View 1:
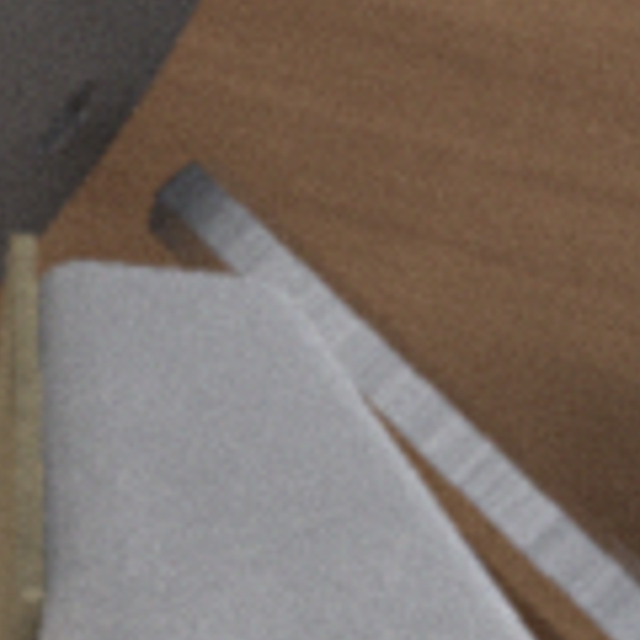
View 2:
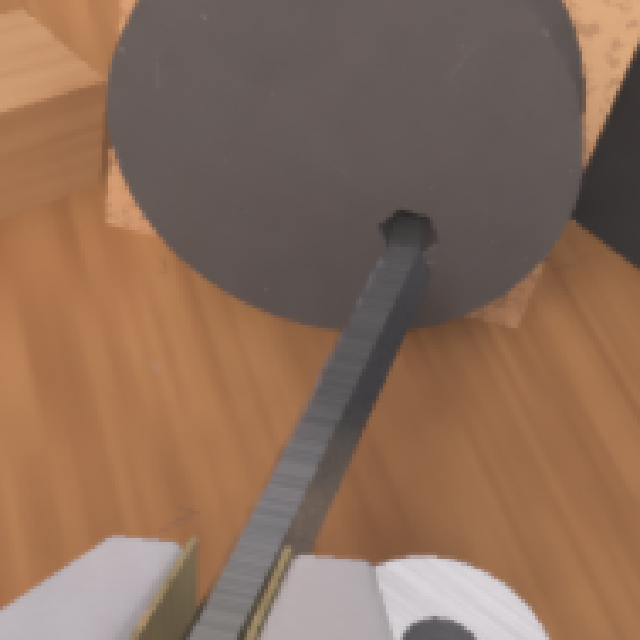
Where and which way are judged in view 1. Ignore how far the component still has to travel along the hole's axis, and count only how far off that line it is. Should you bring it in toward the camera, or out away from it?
Out away from it
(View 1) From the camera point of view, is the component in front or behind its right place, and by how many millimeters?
In front, 2.5 mm
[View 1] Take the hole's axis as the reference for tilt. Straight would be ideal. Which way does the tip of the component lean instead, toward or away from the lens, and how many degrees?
Away from the lens, 10°
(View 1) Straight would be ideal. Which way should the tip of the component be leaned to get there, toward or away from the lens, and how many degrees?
Toward the lens, 10°
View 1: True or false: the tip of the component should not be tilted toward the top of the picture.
True
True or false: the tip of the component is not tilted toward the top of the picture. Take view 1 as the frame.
False
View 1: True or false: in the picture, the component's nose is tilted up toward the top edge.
True
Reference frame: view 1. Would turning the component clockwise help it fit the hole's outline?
Yes.
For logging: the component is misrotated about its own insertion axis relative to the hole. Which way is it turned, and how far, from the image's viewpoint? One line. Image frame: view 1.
counterclockwise 13 degrees
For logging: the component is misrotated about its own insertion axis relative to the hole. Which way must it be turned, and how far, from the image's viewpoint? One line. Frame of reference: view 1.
clockwise 13 degrees
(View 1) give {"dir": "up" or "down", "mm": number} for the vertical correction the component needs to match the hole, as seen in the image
{"dir": "down", "mm": 1.0}
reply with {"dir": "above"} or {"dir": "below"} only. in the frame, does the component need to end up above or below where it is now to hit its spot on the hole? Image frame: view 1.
{"dir": "below"}
